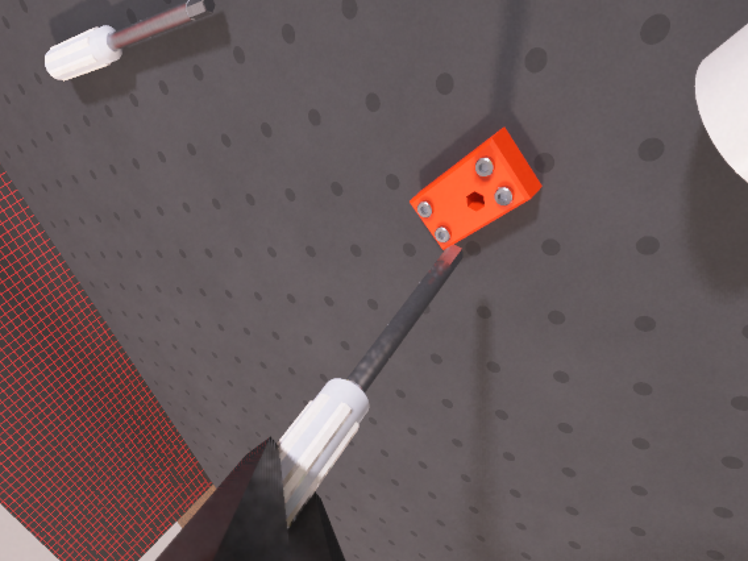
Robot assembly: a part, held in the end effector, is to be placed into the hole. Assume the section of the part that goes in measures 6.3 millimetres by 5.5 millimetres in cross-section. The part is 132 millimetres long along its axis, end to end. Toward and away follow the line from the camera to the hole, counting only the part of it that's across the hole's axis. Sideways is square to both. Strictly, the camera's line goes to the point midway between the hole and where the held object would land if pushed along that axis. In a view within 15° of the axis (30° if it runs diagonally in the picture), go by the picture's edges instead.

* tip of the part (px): [454, 252]
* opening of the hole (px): [475, 201]
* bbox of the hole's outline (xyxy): [466, 191, 484, 211]
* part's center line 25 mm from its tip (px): [422, 295]
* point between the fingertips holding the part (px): [283, 474]
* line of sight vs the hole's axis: 38°
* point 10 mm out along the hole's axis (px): [460, 216]
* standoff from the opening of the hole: 17 mm
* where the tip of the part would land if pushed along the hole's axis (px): [481, 225]
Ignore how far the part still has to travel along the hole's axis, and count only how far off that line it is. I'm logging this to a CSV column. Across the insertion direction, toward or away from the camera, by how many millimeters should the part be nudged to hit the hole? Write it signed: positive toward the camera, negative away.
5
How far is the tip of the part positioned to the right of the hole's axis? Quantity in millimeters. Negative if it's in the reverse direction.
7
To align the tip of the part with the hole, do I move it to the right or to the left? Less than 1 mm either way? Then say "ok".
left
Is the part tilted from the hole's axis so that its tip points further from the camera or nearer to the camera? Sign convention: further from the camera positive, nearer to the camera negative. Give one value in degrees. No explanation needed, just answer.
6
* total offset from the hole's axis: 8 mm
